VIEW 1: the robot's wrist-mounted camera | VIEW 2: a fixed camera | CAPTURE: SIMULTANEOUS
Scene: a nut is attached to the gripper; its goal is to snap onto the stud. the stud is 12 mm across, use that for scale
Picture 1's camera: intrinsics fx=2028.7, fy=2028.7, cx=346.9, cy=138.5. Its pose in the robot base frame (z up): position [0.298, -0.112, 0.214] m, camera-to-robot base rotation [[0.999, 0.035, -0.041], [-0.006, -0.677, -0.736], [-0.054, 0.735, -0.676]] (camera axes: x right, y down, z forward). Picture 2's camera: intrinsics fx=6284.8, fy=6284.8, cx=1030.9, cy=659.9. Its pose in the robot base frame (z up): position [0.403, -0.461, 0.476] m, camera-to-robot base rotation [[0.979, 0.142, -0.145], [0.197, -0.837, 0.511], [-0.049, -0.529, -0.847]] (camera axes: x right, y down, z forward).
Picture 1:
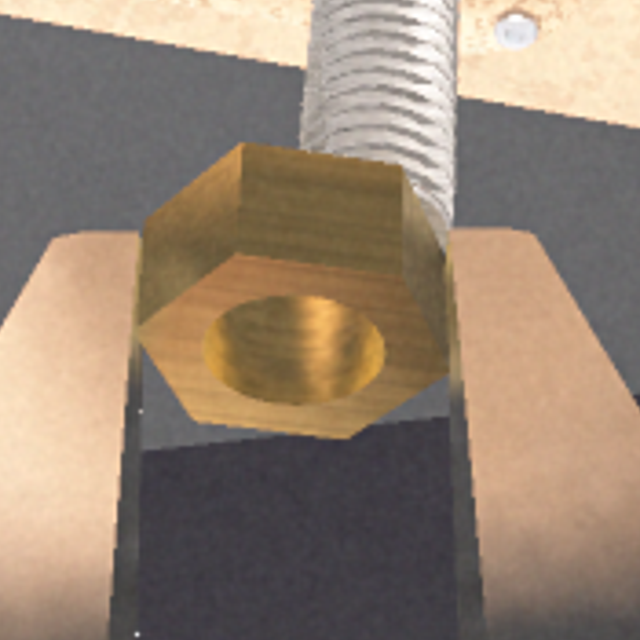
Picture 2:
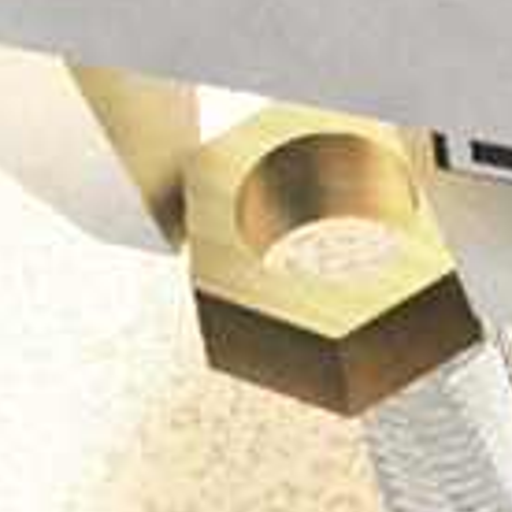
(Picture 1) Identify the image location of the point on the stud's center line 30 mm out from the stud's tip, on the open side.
[350, 603]
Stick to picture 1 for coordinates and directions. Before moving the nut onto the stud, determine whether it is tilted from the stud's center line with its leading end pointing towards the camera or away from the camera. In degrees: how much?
0°
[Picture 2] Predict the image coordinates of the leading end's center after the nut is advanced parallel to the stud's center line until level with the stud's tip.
[343, 296]
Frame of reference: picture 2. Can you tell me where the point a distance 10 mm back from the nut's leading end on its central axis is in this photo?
[327, 207]
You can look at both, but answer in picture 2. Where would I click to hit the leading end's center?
[341, 291]
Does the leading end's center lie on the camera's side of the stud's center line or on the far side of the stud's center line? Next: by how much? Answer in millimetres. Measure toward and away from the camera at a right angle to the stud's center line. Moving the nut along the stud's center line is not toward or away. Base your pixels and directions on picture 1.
0 mm
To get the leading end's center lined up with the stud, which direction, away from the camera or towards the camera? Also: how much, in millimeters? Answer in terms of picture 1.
0 mm
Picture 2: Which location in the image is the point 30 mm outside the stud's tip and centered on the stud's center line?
[357, 41]
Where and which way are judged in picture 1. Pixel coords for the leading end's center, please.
[297, 237]
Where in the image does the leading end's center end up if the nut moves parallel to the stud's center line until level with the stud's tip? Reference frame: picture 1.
[298, 231]
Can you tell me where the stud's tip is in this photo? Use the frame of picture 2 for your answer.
[417, 305]
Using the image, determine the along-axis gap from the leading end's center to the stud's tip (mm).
1
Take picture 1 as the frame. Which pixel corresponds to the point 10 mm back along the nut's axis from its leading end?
[293, 349]
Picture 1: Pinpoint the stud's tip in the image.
[372, 233]
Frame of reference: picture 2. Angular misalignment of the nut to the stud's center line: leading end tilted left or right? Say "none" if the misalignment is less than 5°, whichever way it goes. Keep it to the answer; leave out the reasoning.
none
